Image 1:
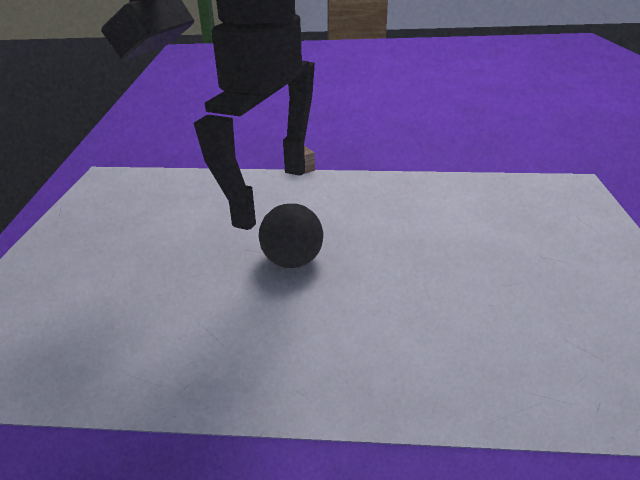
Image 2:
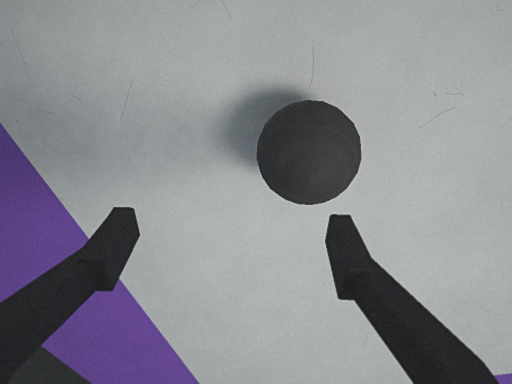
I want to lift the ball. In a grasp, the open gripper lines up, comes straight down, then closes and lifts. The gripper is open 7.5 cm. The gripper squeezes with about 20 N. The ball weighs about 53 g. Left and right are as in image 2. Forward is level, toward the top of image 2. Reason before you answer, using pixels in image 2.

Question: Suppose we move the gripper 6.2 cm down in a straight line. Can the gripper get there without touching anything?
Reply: Path of the gripper's tip: (232, 225) to (241, 154)
Height above the table: 8.5 cm to 2.4 cm
After 3.1 cm, a finger hits the ball at (319, 179).
Answer: No.
